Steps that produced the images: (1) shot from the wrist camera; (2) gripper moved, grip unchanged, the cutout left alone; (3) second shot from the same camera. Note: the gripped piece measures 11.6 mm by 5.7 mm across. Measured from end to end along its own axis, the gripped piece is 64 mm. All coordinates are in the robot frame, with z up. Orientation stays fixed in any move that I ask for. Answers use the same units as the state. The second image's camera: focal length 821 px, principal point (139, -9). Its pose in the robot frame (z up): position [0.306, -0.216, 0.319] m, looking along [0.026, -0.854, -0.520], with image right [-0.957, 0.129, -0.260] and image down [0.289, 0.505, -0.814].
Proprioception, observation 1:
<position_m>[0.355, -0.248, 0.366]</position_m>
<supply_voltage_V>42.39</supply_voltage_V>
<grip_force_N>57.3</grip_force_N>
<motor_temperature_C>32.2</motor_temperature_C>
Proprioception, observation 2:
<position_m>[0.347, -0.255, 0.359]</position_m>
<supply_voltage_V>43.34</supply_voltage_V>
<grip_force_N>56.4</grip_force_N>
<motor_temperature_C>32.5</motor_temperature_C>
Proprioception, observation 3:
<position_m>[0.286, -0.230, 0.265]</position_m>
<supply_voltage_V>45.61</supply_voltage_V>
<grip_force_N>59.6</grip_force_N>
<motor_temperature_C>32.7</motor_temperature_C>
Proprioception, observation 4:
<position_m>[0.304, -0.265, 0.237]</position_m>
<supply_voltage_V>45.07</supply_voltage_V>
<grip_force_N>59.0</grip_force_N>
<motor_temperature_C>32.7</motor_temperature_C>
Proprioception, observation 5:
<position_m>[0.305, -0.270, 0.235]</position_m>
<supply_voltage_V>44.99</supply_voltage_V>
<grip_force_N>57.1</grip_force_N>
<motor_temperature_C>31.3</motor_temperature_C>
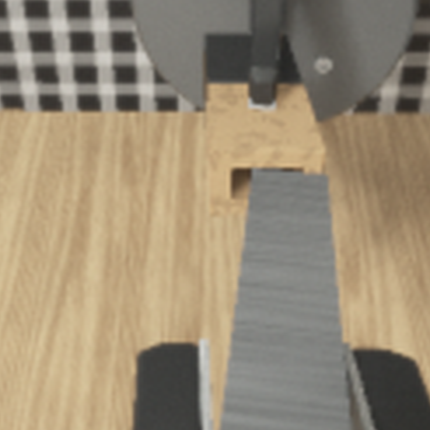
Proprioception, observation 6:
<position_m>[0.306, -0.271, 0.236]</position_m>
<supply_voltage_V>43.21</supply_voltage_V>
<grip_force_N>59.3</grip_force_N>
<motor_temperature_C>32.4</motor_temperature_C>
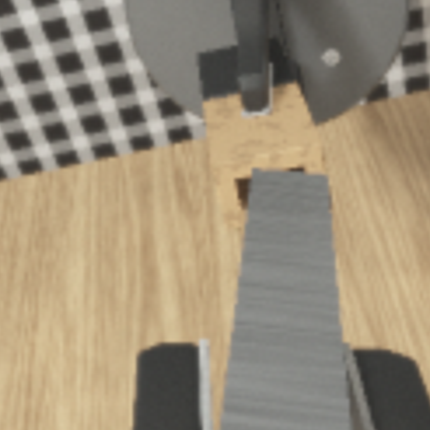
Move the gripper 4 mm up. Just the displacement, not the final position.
[0.000, 0.000, 0.004]
